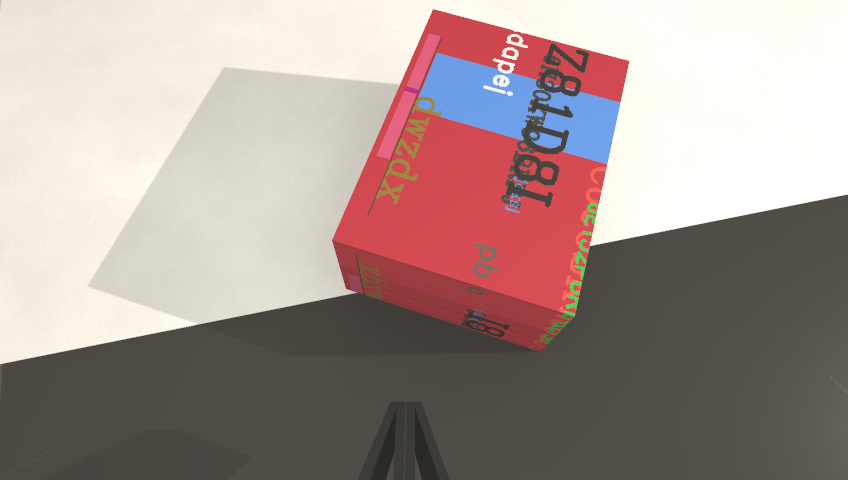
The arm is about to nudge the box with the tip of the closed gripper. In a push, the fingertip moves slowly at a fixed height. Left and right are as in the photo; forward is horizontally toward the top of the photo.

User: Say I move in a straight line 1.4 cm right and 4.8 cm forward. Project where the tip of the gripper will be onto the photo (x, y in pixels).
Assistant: (458, 240)

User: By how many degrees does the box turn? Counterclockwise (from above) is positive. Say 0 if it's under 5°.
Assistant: 0

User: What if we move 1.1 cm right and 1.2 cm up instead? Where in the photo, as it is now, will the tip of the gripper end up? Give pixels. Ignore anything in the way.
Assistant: (454, 415)

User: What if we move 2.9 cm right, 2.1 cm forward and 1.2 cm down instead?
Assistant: (510, 347)

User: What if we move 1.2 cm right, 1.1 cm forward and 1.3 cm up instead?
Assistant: (460, 365)
